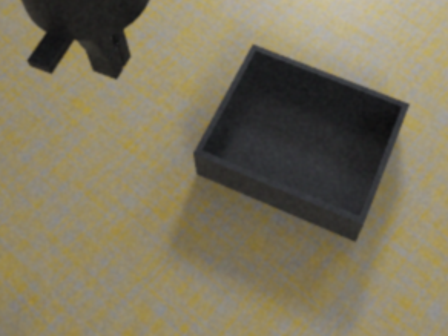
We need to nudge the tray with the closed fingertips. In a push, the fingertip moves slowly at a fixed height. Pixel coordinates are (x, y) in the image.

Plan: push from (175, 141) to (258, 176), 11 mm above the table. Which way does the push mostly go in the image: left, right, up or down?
right

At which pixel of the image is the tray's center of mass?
(301, 142)

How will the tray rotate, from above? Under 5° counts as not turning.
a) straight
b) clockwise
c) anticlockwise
c
